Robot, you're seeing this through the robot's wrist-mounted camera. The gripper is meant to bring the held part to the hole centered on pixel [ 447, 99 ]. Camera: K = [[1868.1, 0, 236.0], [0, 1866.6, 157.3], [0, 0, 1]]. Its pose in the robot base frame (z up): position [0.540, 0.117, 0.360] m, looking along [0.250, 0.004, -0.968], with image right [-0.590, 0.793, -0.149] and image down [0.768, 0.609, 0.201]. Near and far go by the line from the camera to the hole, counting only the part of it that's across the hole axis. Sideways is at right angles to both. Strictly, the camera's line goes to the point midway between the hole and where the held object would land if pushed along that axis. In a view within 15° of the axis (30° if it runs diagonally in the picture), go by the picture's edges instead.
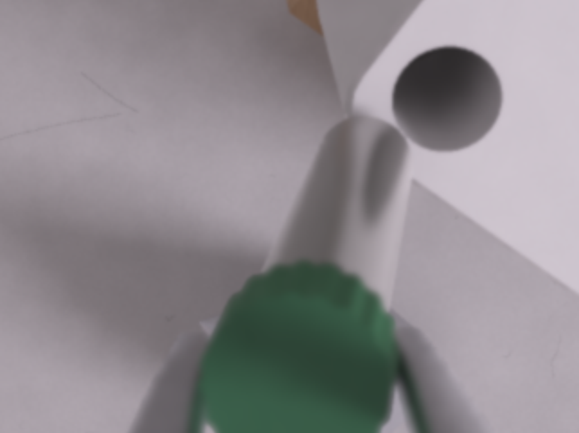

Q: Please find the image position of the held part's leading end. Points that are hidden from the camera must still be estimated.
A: (364, 162)
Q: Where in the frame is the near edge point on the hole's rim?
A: (429, 49)
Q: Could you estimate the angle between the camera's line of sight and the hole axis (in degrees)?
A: 19
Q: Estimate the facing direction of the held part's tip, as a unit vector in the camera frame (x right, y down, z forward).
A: [0.12, -0.19, 0.97]
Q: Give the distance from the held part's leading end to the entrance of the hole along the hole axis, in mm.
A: 1.5
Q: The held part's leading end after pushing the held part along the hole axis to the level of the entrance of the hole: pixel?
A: (363, 159)
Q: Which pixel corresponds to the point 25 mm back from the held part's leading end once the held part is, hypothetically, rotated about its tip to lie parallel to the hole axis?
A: (380, 221)
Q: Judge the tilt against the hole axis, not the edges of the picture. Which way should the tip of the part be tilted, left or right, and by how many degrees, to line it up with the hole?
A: Left, 5 degrees
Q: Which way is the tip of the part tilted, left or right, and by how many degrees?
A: Right, 5 degrees
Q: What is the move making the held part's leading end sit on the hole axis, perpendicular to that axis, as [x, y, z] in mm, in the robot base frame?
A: [-15.1, 4.3, -0.9]
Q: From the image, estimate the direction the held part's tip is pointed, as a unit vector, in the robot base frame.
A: [0.03, -0.01, -1.00]
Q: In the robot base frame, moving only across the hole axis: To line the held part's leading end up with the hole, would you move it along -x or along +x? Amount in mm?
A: 15.1 mm -x
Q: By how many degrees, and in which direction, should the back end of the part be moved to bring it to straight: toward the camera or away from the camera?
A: 11°, away from the camera
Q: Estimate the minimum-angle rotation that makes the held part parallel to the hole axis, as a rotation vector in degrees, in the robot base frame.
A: [-12, 2, 0]
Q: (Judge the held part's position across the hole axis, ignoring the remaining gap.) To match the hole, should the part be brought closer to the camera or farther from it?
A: Closer
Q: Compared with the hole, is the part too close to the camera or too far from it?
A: Too far
